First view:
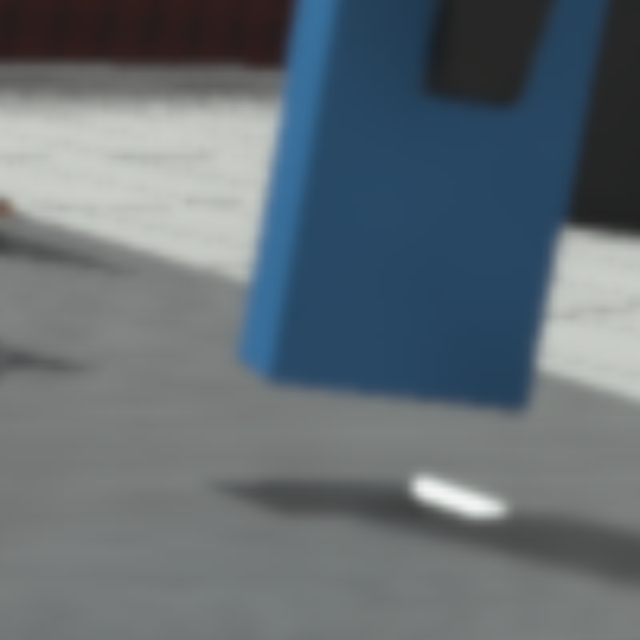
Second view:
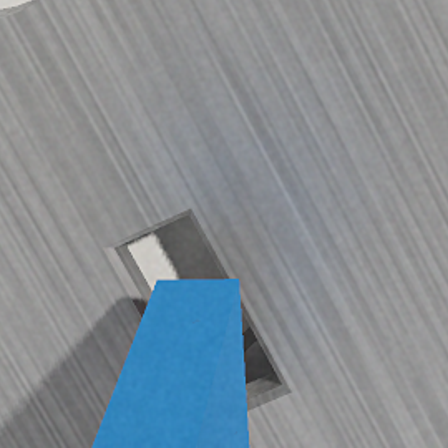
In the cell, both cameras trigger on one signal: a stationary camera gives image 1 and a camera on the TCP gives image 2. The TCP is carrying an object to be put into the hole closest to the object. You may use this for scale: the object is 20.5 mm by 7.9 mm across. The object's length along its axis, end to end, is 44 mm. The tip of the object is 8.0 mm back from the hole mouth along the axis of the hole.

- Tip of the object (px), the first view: (381, 388)
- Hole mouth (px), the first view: (356, 497)
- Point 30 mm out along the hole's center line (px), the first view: (421, 96)
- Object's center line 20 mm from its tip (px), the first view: (429, 124)
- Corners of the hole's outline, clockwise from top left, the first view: (209, 484), (418, 482), (498, 510), (289, 513)
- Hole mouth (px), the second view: (198, 320)
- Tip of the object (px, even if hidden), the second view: (205, 373)
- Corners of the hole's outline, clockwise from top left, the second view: (112, 251), (187, 217), (282, 389), (208, 420)
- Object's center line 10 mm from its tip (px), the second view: (188, 433)
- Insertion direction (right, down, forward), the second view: [0.05, -0.22, 0.98]
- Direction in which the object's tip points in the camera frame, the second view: [0.08, -0.23, 0.97]
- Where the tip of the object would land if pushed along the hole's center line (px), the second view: (214, 331)
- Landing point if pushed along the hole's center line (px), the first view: (364, 494)
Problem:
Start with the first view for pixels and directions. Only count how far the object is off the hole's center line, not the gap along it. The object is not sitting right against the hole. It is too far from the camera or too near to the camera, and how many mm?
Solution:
Too far from the camera, by 2.0 mm.
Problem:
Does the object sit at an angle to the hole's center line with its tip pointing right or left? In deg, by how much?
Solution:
Left, 1°
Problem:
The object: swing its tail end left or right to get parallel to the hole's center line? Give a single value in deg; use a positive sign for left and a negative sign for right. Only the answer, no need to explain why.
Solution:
1
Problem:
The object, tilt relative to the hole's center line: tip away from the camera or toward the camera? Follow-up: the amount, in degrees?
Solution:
Away, 1°
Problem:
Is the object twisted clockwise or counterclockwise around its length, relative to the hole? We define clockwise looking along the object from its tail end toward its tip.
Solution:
Clockwise
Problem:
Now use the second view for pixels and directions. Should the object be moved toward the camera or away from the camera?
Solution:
toward the camera
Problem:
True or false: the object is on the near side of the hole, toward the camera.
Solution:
False
